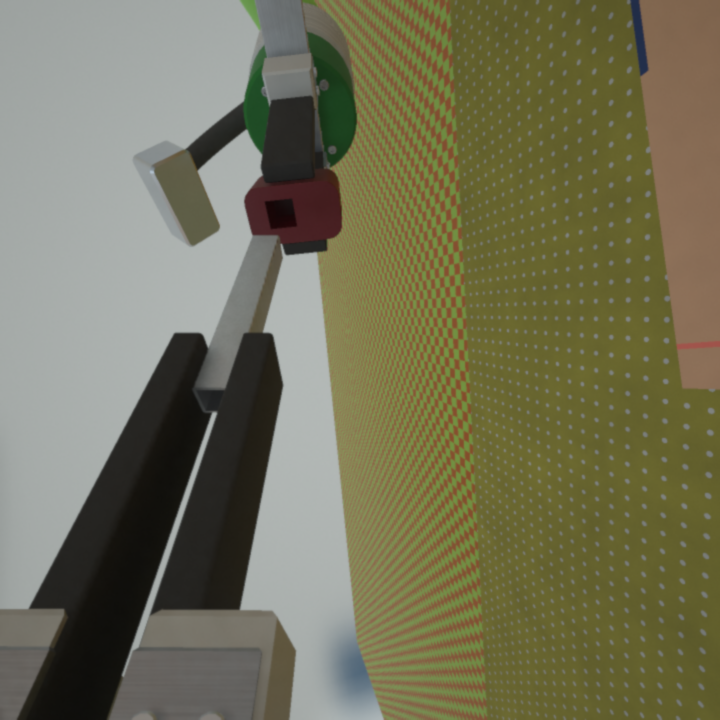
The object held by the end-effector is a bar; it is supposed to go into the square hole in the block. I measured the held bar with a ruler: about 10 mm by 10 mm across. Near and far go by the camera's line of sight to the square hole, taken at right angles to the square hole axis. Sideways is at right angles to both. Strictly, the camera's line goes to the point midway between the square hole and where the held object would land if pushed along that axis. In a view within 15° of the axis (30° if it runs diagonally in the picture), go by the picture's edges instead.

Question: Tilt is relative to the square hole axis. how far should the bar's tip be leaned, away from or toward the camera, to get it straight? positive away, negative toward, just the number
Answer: +11°
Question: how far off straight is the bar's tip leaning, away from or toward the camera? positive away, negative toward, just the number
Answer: -11°
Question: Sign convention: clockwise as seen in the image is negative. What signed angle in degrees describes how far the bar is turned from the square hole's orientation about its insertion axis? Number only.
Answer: -5
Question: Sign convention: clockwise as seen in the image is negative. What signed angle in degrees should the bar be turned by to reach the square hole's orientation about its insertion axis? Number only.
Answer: 5
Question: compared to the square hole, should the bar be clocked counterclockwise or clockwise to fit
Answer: counterclockwise
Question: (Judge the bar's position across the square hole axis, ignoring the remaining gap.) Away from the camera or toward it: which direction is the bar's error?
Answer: Away from the camera.
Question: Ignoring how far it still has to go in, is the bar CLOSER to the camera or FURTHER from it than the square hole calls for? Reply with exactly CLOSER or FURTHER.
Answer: FURTHER
